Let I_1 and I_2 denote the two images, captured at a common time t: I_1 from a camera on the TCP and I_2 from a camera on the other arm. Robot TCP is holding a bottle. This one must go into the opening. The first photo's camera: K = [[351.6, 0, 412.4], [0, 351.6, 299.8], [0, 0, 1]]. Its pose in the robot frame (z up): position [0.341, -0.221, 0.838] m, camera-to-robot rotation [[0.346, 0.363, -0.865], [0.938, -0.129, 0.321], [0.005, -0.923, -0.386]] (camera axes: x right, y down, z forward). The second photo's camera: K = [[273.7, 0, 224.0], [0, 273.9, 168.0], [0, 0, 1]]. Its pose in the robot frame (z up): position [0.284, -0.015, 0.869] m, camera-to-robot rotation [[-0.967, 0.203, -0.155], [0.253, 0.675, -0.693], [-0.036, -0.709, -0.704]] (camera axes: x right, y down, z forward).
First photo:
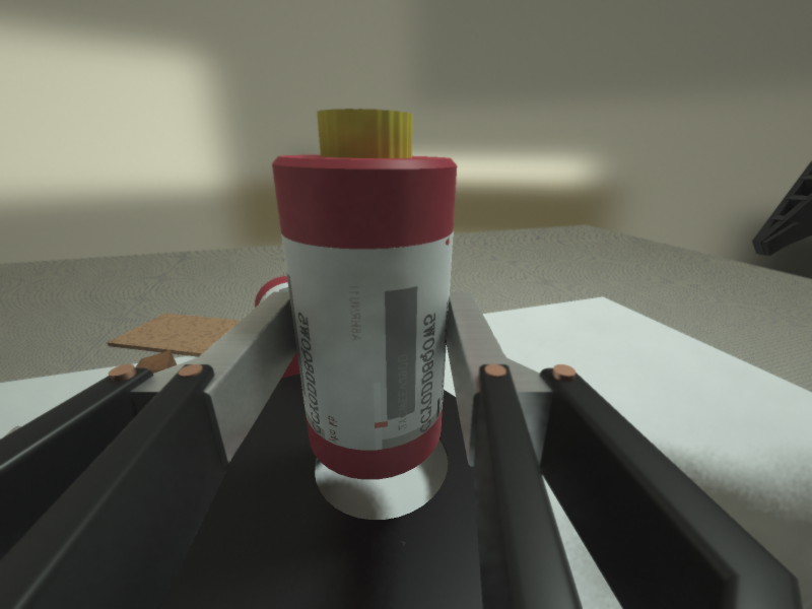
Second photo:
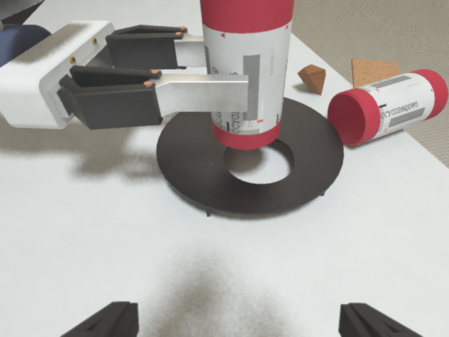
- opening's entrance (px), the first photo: (382, 456)
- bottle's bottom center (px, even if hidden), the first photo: (376, 427)
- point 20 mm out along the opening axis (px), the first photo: (381, 425)
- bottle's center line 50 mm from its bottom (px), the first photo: (372, 325)
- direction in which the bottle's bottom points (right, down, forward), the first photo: [-0.01, 0.92, 0.40]
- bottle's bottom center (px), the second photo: (246, 129)
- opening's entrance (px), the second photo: (259, 157)
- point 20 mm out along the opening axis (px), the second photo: (260, 140)
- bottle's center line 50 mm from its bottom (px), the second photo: (246, 73)
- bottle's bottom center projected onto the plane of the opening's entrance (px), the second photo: (245, 156)
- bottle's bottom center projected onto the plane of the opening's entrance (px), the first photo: (378, 478)
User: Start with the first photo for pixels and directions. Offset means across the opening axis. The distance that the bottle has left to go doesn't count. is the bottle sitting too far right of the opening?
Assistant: no
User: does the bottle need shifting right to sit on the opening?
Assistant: yes
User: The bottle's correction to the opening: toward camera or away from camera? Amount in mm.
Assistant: Away from camera, 12.5 mm.
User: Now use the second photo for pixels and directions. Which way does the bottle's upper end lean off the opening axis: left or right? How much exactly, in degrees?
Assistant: left, 1°
